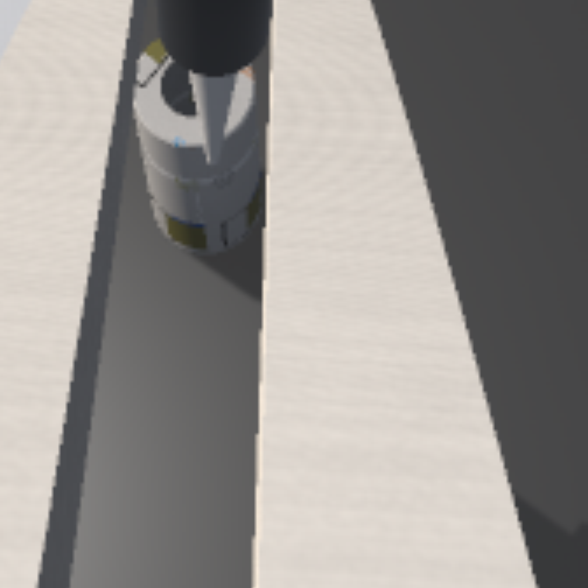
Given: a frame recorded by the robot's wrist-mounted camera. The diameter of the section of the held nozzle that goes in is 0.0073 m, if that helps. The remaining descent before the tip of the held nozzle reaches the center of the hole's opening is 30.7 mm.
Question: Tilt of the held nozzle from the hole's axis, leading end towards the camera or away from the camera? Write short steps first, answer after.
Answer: Leading end at x=212, y=159
30 mm back along its center line: x=213, y=75
If it were straight, that would be at x=202, y=67
The difference has a component of 9.9 px towards the camera
At about 8.21 px/mm, that's 9.9 / 8.21 = 1.2 mm
Its tail end leans asin(1.2 / 30) = 2° that way, so its leading end points away from the camera
Final answer: away

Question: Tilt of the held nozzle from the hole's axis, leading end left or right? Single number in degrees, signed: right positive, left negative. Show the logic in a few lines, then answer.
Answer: Leading end at x=212, y=159
30 mm back along its center line: x=213, y=75
If it were straight, that would be at x=202, y=67
The difference has a component of 9.5 px right
At about 8.6 px/mm, that's 9.5 / 8.6 = 1.1 mm
Its tail end leans asin(1.1 / 30) = 2° that way, so its leading end points left
Final answer: -2

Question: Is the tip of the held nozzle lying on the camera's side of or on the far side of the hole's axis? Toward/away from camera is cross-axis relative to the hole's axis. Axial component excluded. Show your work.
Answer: Leading end at x=212, y=159, hole at x=193, y=85
Gap along the axis ≈ 30.7 mm
Pushed straight in, it lands at x=221, y=238
Its miss has a component of 155.0 px towards the camera
Scale that way ≈ 6.77 px/mm
Offset = 155.0 / 6.77 = 22.9 mm
Final answer: camera's side

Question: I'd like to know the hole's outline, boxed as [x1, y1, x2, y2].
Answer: [160, 54, 226, 117]

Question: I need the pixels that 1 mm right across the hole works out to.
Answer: 6.7
